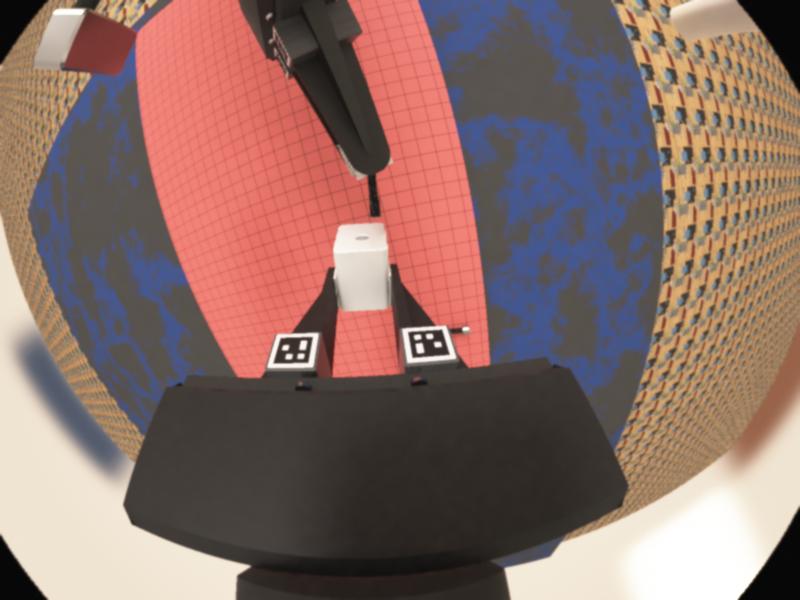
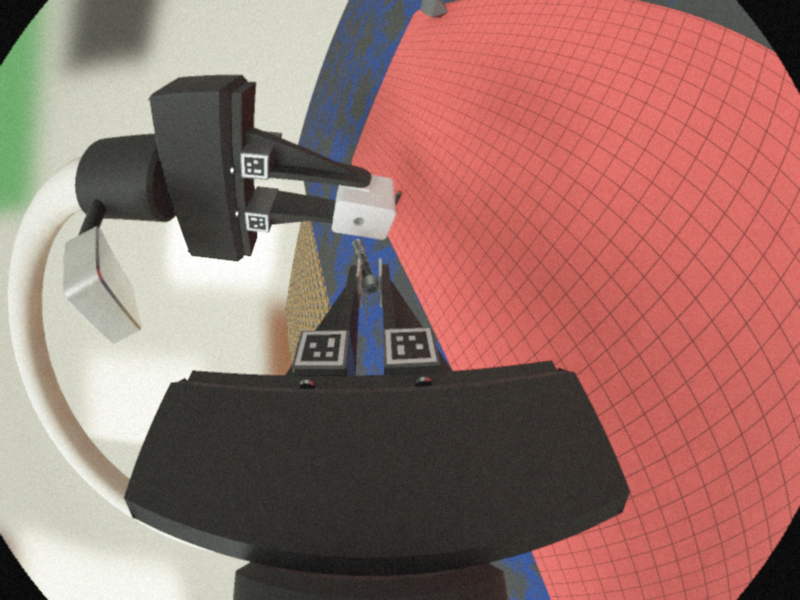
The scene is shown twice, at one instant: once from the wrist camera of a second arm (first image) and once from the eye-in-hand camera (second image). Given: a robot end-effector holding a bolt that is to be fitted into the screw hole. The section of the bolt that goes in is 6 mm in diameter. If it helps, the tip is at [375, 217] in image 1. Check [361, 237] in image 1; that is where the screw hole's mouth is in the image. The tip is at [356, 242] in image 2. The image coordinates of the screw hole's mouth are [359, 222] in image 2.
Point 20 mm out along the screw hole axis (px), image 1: [359, 197]
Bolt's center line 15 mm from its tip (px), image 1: [372, 186]
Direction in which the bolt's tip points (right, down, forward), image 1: [0.09, 0.92, 0.37]
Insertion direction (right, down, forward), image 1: [0.01, 0.81, 0.59]
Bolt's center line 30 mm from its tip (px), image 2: [370, 283]
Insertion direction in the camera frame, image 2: [-0.05, -0.85, 0.52]
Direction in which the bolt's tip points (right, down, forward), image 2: [-0.30, -0.82, 0.49]
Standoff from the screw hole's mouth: 10 mm
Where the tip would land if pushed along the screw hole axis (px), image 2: [357, 230]
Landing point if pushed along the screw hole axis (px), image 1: [376, 235]

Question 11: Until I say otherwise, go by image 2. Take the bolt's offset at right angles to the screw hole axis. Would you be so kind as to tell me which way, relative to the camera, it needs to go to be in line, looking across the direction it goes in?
Toward the camera

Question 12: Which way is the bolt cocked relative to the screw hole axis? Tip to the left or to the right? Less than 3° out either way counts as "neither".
Left

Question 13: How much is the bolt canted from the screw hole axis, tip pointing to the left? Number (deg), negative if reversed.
14.6

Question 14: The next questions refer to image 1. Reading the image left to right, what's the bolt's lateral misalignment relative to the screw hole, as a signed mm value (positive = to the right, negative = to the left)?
+7 mm

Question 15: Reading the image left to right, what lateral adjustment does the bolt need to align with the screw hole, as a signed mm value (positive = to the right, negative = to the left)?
-7 mm
